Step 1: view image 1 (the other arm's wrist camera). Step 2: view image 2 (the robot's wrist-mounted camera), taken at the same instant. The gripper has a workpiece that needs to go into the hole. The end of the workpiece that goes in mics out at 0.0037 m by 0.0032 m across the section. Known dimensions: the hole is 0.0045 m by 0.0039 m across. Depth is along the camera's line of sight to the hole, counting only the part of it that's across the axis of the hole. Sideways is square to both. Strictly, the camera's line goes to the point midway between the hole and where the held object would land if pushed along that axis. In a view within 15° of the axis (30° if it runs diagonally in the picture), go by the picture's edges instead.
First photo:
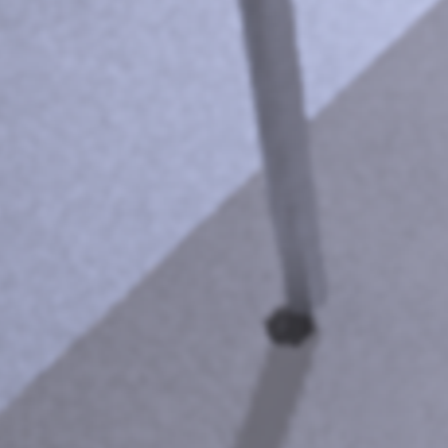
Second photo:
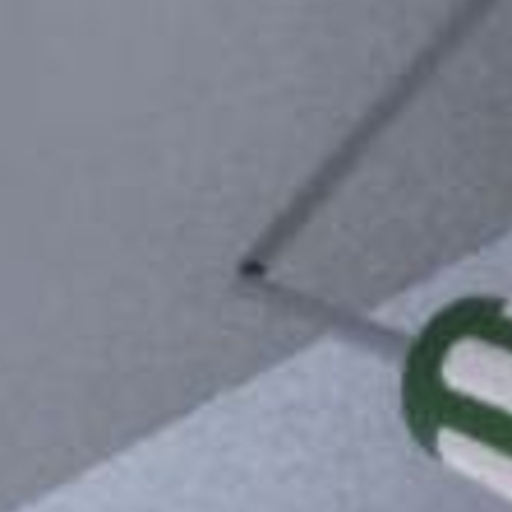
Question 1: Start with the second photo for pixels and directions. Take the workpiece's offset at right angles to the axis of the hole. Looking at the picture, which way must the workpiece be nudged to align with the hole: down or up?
Up
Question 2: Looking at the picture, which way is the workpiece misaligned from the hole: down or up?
Down
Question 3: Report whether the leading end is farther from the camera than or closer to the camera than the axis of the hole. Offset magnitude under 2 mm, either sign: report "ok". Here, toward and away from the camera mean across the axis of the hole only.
ok
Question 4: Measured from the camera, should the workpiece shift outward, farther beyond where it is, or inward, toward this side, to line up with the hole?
Outward
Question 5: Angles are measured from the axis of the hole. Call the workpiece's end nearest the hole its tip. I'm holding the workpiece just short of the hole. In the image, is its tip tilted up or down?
Down
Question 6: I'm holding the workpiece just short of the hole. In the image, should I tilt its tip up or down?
Up
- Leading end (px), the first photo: x=305, y=298
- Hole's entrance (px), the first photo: x=289, y=325
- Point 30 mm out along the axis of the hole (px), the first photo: x=259, y=86
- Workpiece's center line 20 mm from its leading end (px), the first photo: x=286, y=155
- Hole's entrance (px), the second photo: x=252, y=275
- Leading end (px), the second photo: x=242, y=285
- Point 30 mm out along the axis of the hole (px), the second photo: x=369, y=336
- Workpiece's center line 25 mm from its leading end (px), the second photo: x=343, y=326
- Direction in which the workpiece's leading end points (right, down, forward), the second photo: [-0.64, -0.14, 0.76]
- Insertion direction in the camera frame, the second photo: [-0.61, -0.18, 0.77]
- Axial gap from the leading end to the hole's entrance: 1.3 mm
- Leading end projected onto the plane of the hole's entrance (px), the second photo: x=238, y=283
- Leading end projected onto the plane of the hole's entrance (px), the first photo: x=306, y=307
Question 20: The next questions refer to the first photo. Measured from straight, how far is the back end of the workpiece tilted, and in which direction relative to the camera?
3.1°, toward the camera
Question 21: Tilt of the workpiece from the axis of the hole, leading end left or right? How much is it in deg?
0.6° right
